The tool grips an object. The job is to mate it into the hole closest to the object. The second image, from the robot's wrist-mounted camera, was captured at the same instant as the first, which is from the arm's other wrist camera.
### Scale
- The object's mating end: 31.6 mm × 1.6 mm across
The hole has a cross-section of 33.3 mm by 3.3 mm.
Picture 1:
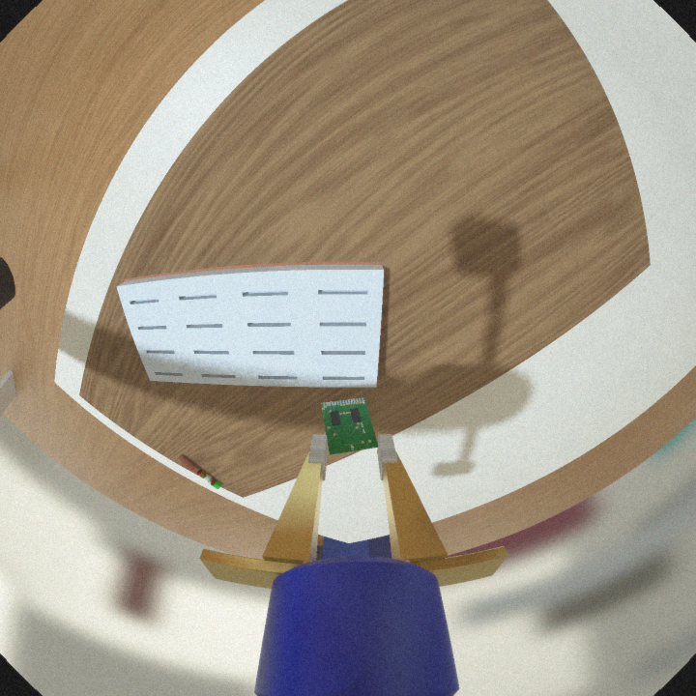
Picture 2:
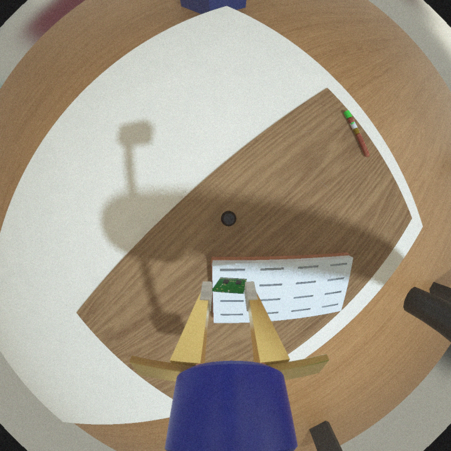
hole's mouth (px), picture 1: (343, 378)
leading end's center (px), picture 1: (342, 400)
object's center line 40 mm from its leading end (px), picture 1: (353, 446)
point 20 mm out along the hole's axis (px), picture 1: (343, 394)
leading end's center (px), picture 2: (233, 278)
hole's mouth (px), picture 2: (232, 269)
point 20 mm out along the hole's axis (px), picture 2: (233, 276)
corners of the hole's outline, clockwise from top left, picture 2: (219, 268), (245, 268), (245, 270), (219, 271)
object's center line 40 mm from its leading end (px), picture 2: (227, 291)
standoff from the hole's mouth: 26.8 mm
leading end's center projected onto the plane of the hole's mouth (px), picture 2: (232, 270)
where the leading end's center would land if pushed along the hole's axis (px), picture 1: (343, 378)
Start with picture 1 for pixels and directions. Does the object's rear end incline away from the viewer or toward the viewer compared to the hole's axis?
away
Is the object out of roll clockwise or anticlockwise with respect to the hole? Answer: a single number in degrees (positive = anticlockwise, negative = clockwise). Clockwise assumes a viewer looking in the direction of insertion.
0
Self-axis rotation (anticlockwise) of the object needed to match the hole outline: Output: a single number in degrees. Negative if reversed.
0
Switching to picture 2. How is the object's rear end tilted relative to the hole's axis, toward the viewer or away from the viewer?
toward
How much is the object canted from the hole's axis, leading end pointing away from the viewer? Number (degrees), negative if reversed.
7
